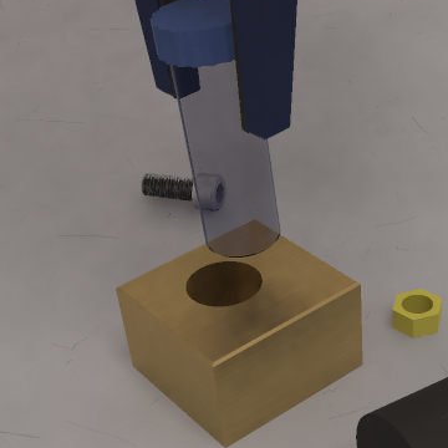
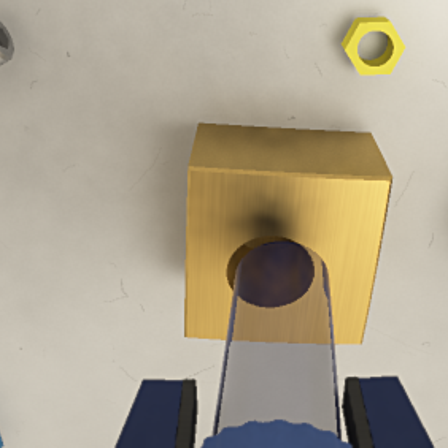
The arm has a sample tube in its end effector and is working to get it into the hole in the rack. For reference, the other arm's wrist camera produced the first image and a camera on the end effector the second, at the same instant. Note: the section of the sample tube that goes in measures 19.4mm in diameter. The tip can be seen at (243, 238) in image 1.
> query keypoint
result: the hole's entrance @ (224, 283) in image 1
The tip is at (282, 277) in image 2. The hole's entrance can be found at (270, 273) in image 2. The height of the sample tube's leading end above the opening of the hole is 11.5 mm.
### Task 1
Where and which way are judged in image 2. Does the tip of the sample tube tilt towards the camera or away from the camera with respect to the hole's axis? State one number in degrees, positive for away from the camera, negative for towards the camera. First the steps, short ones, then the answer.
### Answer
If it were straight, the sample tube would be seen about 34° from end-on
It's seen about 35° from end-on
Its back end leans 35 - 34 = 1° away from the camera, so its tip points towards the camera
Answer: -1
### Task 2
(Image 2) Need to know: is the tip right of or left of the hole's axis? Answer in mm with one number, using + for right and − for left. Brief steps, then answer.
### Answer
Tip at (282, 277), hole at (270, 273)
Gap along the axis ≈ 11.5 mm
Pushed straight in, it lands at (280, 249)
Its miss has a component of 10.9 px right
Scale that way ≈ 4.42 px/mm
Offset = 10.9 / 4.42 = 2.5 mm
Answer: 2.5
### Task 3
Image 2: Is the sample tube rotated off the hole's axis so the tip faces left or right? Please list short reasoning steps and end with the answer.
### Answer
Tip at (282, 277)
30 mm back along its center line: (279, 376)
If it were straight, that would be at (289, 374)
The difference has a component of 10.2 px left
At about 5.98 px/mm, that's 10.2 / 5.98 = 1.7 mm
Its back end leans asin(1.7 / 30) = 3° that way, so its tip points right
Answer: right
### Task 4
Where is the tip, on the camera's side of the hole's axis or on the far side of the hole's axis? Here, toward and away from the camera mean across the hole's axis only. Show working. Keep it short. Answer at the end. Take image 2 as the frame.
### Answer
Image 2: tip at (282, 277), hole at (270, 273)
Image 1: tip at (243, 238), hole at (224, 283)
Let g be the gap along the axis, d the offset away from image 2's camera, and s the offset to the right in image 2
s ≈ 2.5 mm
In image 2 it looks 1.1 mm out along the axis: 0.56 g + 0.83 d - 0.01 s = 1.1
In image 1 it looks 10.6 mm out along the axis: 0.82 g - 0.37 d - 0.45 s = 10.6
Solving: g = 11.4 mm, d = -6.4 mm
Answer: camera's side
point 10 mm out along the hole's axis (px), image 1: (219, 251)
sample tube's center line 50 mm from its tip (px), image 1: (211, 49)
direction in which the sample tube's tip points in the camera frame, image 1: [0.14, 0.77, 0.62]
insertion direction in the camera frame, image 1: [0.09, 0.76, 0.65]
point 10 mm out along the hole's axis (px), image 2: (271, 298)
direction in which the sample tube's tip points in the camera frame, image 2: [0.07, -0.27, 0.96]
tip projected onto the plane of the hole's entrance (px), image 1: (247, 275)
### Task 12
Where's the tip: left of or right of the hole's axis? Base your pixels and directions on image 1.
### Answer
right
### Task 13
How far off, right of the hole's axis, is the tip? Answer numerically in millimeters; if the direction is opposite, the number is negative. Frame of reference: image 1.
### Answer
6.4
